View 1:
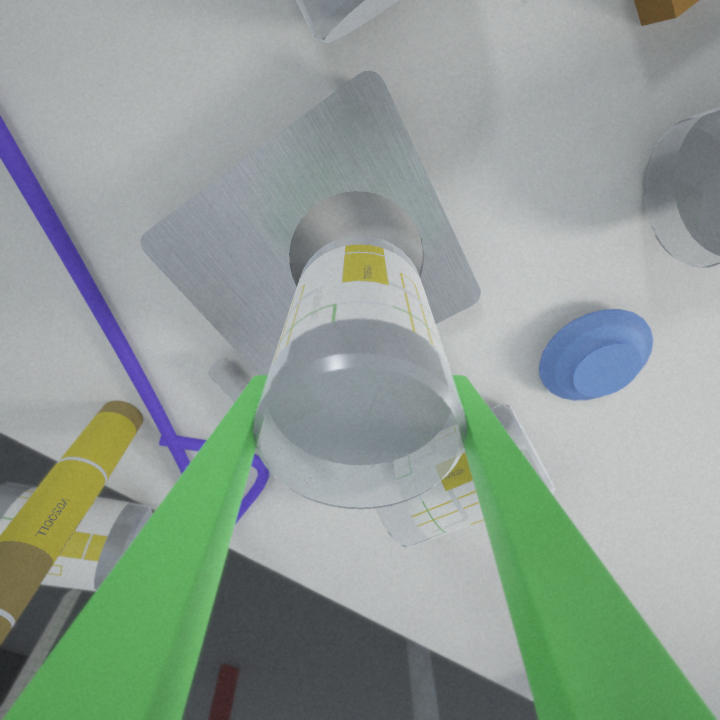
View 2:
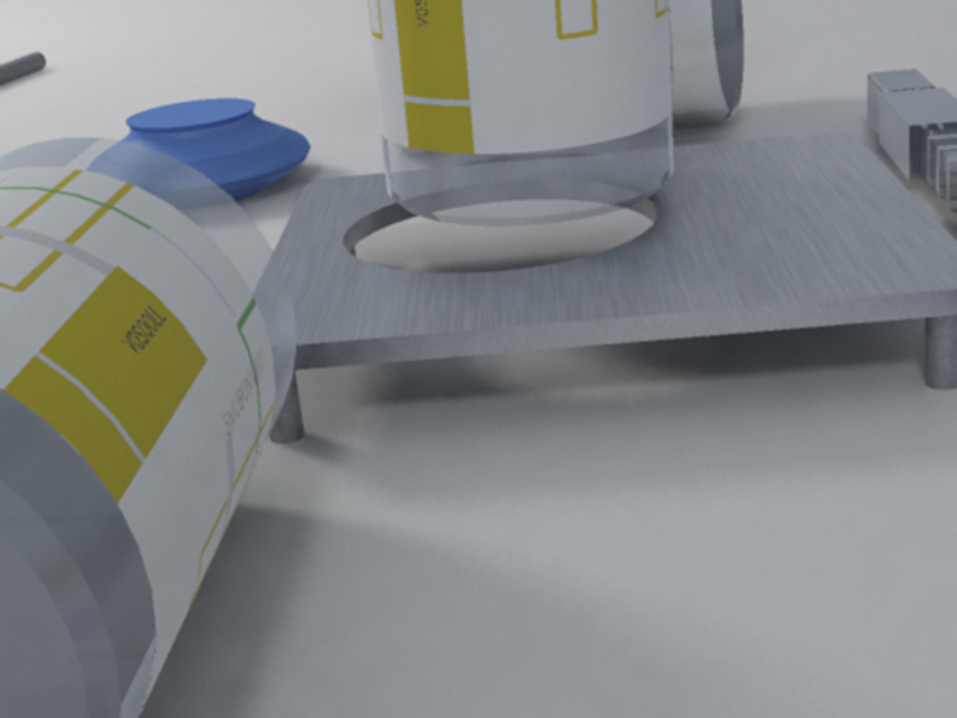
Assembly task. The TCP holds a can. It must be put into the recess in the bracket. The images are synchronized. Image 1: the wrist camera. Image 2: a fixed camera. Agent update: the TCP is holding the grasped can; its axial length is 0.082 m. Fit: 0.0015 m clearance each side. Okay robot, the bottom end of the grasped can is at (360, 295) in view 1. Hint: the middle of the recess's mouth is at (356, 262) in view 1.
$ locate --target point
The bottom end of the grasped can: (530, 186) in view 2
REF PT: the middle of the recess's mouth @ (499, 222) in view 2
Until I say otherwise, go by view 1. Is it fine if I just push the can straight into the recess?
No. Shift the can 13 mm nearer to the camera. Then push it straight in.
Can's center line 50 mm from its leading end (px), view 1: (360, 367)
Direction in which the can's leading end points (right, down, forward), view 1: [0.00, -0.56, 0.83]
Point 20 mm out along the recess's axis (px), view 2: (488, 102)
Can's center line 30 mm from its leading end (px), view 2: (517, 9)
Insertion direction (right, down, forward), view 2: [0.10, 0.93, 0.36]
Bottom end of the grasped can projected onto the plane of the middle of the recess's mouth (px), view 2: (531, 201)
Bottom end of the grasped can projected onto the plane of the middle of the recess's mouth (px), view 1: (359, 292)
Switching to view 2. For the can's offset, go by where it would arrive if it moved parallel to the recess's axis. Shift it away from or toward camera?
Toward
